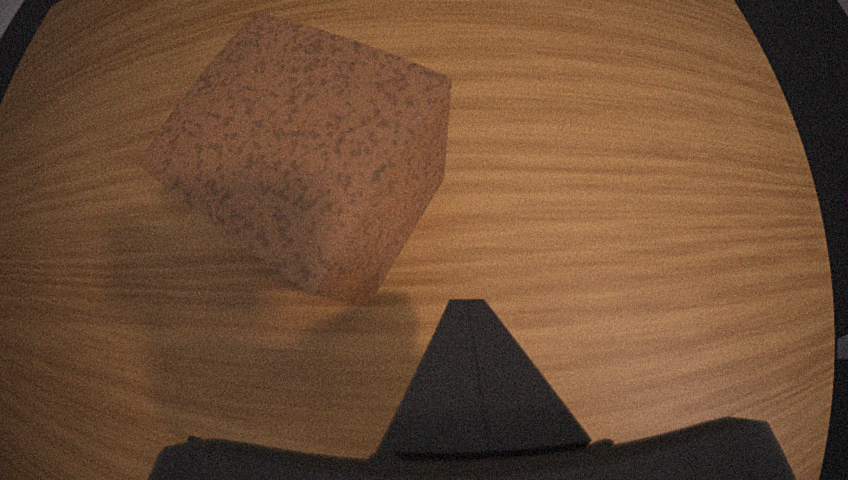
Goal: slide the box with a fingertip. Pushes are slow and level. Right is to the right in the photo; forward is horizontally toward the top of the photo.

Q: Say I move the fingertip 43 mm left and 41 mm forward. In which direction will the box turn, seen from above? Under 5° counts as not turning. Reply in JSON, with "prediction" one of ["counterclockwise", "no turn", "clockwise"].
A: {"prediction": "no turn"}
